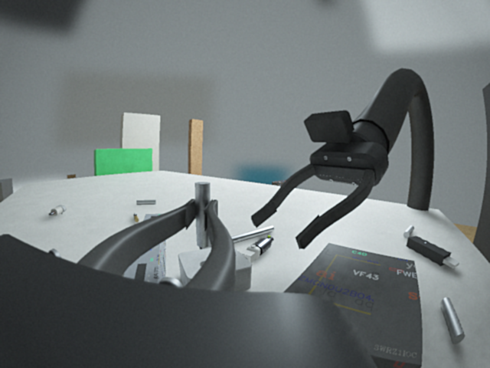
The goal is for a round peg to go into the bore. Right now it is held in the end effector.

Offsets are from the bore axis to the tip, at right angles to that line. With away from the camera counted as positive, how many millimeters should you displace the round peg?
6 mm

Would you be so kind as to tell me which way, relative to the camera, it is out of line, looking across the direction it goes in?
Toward the camera
